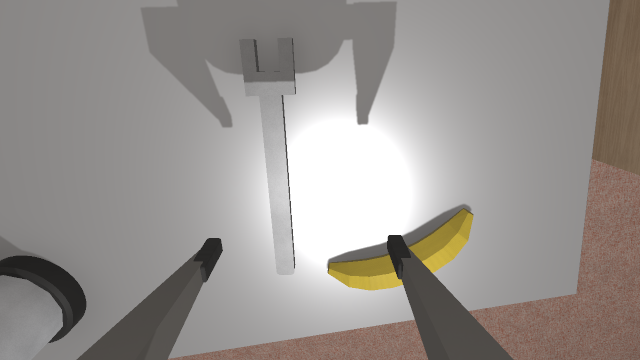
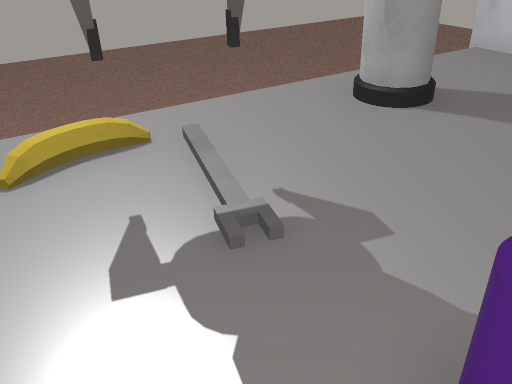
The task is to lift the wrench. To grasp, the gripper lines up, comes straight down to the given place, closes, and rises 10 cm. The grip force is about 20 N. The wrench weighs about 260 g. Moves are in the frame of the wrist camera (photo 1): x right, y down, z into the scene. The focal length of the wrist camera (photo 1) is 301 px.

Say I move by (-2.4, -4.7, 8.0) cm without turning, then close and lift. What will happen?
It's held firmly, and lifts cleanly.
